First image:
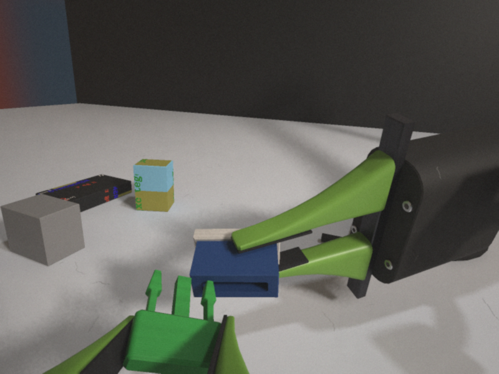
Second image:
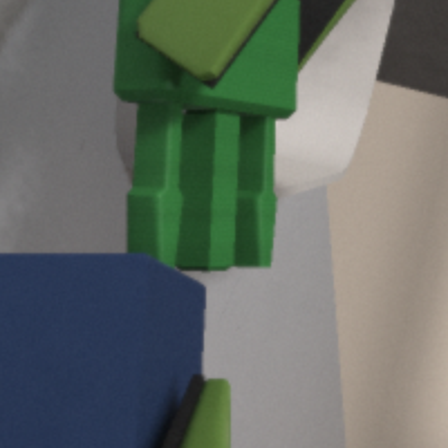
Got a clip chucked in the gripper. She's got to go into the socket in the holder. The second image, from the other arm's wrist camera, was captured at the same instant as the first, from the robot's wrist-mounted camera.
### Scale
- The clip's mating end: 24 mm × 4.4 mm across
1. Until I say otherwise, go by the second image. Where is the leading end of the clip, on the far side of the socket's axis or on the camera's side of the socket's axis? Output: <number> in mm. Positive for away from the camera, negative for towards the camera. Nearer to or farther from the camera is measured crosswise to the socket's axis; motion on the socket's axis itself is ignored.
17.0
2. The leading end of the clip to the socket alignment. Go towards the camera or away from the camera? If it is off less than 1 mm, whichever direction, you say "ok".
towards
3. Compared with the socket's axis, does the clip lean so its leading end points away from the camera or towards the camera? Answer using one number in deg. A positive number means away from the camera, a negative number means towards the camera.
8
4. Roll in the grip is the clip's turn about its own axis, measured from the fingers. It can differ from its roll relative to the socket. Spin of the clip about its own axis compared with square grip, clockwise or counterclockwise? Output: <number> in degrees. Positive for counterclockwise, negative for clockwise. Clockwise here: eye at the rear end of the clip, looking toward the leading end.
-25
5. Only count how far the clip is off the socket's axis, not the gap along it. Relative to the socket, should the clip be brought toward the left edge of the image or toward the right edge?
It should be brought toward the left edge.
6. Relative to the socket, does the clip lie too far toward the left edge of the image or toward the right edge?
It lies too far toward the right edge.
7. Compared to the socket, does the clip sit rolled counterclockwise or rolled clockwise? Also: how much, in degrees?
clockwise, 25°
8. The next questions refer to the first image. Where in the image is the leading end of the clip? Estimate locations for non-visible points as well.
(183, 279)
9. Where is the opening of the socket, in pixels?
(234, 286)
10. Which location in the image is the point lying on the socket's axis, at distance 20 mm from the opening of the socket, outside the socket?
(231, 337)
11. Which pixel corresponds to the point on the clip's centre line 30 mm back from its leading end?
(176, 363)
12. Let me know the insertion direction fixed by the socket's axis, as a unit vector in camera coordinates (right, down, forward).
[0.02, -0.56, 0.83]
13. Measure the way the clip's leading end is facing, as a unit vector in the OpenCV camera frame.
[-0.11, -0.54, 0.83]
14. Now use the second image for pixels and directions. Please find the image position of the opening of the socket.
(111, 270)
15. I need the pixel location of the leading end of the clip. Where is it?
(203, 270)
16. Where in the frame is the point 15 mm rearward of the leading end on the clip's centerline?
(210, 127)
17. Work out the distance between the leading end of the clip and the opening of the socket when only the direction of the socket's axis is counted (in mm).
1.5 mm
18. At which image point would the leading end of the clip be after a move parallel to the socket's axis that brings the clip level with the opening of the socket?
(203, 285)
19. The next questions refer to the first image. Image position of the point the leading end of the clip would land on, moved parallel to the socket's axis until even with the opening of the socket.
(183, 276)
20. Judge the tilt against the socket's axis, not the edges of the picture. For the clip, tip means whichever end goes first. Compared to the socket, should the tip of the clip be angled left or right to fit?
Right.
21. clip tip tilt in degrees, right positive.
-7
